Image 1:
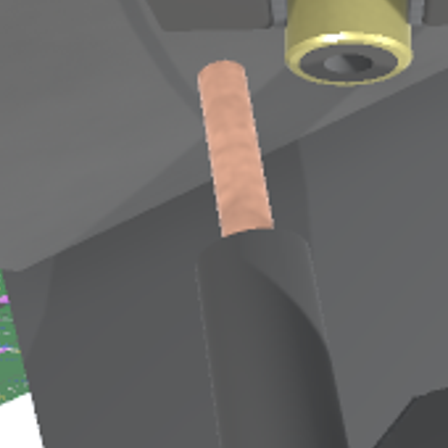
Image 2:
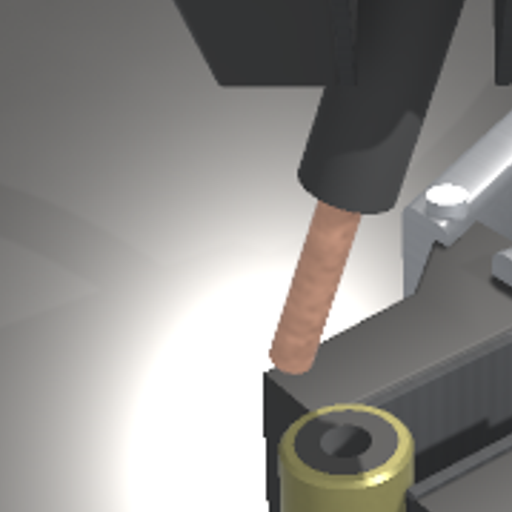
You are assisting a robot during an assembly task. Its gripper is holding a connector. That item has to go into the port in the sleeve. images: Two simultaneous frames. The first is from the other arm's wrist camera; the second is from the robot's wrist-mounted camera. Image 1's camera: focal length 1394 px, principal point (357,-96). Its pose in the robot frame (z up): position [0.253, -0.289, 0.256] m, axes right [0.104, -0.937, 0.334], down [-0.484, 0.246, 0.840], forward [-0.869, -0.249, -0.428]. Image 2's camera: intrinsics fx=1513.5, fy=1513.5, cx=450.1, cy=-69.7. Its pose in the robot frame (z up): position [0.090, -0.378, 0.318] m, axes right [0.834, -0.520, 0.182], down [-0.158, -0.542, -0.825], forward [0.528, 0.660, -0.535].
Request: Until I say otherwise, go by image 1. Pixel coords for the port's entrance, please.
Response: (348,63)
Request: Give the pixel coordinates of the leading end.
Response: (220,70)
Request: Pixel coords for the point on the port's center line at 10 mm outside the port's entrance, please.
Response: (350,175)
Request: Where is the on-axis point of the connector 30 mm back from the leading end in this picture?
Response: (278,410)
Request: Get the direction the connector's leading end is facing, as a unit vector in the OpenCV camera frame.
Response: [-0.20, -0.72, 0.67]
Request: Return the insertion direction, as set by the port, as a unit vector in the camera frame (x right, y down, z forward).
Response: [-0.02, -0.87, 0.48]
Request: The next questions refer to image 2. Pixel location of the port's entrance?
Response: (346,441)
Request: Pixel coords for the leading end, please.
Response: (288,364)
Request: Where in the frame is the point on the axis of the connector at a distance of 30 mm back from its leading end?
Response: (388,59)
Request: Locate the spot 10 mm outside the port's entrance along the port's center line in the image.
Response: (345,334)
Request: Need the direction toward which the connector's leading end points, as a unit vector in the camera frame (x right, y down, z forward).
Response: [-0.30, 0.91, 0.27]
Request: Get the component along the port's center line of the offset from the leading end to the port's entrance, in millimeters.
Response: 1 mm
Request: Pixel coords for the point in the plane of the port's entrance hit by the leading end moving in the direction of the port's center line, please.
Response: (288,374)
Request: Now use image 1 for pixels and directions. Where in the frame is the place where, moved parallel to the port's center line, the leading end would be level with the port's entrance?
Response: (220,59)
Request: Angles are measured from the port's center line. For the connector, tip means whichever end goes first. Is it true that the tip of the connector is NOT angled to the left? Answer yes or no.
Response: no
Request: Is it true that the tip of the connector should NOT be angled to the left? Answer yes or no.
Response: yes
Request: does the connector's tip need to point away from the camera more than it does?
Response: no
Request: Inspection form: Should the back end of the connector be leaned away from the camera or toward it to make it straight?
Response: The back end should be leaned 14.3° away from the camera.
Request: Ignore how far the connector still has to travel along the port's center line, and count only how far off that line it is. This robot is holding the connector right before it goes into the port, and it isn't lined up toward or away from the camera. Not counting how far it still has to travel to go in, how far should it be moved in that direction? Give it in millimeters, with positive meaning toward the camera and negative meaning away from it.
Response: -1 mm
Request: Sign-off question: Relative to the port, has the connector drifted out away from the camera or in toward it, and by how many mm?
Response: In toward the camera, 1 mm
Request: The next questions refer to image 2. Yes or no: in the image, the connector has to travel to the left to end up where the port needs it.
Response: No
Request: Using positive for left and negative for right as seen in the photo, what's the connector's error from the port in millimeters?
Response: +5 mm
